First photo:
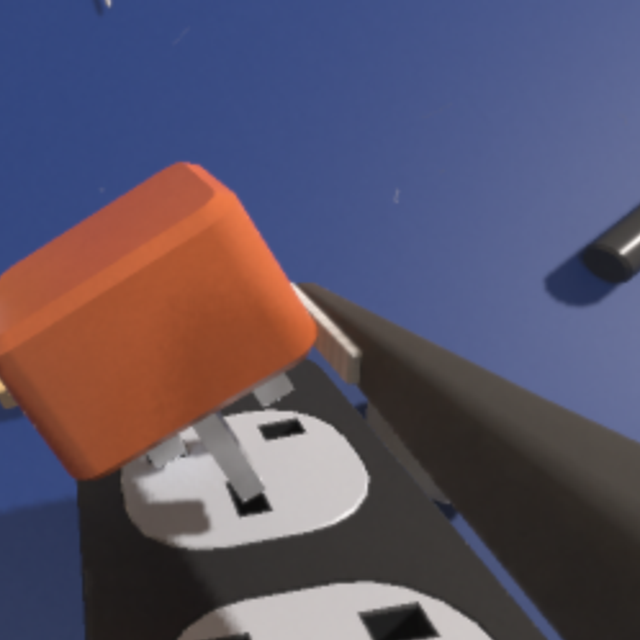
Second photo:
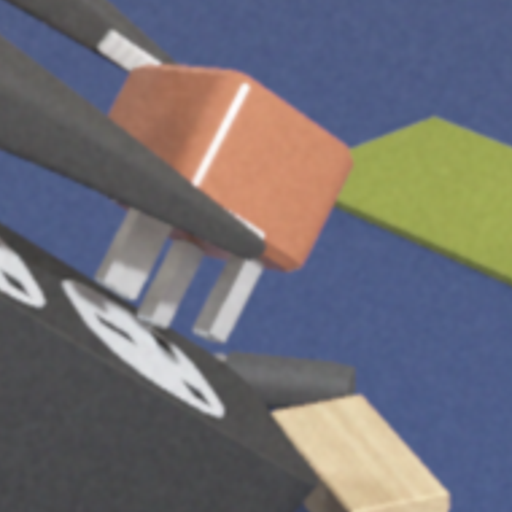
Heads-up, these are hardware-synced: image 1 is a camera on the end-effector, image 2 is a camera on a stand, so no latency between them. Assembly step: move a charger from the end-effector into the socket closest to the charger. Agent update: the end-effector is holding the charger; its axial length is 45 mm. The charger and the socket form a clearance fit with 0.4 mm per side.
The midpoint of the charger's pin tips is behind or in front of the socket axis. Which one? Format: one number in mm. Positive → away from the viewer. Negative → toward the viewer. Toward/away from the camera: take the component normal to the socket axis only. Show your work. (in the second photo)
The second photo: tip at [142, 307], socket at [143, 346]
The first photo: tip at [237, 455], socket at [236, 469]
Let g be the gap along the axis, d the offset away from the second photo's camera, and s the offset to the right in the second photo
s ≈ -4.7 mm
In the second photo it looks 5.8 mm out along the axis: 0.98 g + 0.19 d = 5.8
In the first photo it looks 0.5 mm across the axis (right is positive): -0.93 d + 0.38 s = 0.5
Solving: g = 6.4 mm, d = -2.5 mm
Answer: -2.5

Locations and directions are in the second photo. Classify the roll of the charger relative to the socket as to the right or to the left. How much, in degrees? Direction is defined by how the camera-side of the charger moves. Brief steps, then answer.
Across its tip, its midline runs from [98, 280] to [185, 334]
Matched to the socket, that would run from [98, 280] to [185, 334]
So it's rolled about 0°
Answer: 0°

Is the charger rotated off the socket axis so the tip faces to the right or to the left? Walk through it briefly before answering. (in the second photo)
Tip at [142, 307]
30 mm back along its center line: [212, 172]
If it were straight, that would be at [236, 186]
The difference has a component of 27.8 px to the left
At about 5.16 px/mm, that's 27.8 / 5.16 = 5.4 mm
Its back end leans asin(5.4 / 30) = 10° that way, so its tip points to the right
Answer: right

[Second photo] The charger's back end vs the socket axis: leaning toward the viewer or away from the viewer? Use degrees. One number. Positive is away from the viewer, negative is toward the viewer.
18
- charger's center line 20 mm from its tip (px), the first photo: [174, 363]
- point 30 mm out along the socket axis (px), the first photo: [207, 313]
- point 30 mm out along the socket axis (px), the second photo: [236, 225]
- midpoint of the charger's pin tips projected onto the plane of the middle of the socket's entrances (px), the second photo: [123, 333]
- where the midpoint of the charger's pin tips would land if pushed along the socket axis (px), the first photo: [243, 488]
